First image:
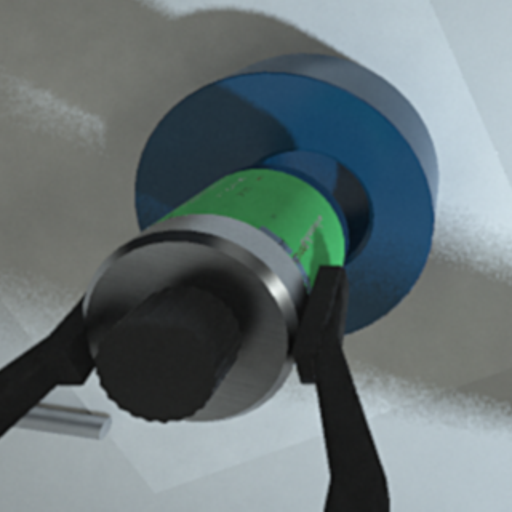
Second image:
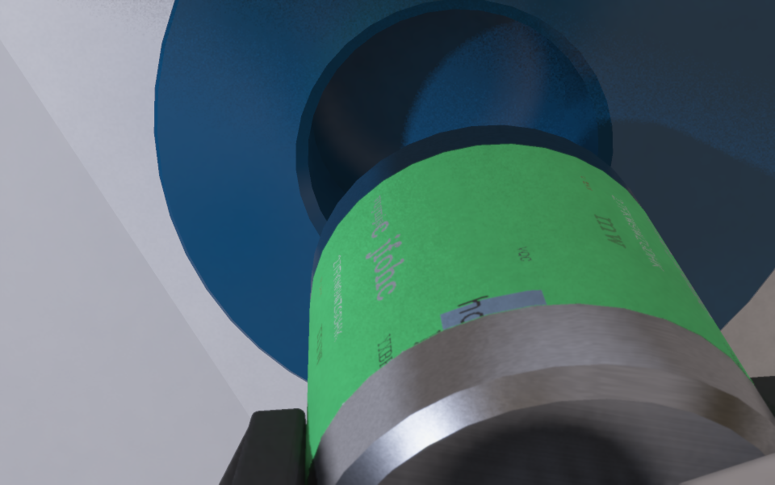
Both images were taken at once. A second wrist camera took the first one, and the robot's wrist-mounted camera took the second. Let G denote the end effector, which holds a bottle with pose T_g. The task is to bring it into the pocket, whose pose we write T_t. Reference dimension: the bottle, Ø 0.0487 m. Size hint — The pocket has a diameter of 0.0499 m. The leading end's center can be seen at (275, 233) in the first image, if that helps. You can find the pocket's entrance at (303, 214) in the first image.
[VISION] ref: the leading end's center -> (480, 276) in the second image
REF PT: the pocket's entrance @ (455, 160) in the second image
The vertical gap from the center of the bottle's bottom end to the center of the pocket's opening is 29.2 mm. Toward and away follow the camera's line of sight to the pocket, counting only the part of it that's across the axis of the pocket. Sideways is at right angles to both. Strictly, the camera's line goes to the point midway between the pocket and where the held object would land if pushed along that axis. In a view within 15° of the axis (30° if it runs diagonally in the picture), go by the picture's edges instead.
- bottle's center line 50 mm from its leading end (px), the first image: (199, 321)
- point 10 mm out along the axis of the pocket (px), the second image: (462, 181)
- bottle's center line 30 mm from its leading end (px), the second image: (516, 411)
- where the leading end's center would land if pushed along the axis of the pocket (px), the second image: (456, 200)
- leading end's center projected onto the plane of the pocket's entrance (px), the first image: (301, 196)
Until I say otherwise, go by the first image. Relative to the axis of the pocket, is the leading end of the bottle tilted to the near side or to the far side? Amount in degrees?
far side, 4°
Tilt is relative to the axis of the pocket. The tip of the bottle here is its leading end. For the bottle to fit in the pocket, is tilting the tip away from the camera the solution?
No
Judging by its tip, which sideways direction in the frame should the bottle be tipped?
Left
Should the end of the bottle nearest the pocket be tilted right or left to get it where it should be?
left
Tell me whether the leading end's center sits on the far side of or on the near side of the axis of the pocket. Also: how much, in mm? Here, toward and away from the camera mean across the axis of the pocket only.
near side, 6 mm
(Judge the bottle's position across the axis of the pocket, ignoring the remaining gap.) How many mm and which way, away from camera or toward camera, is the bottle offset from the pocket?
6 mm toward the camera.
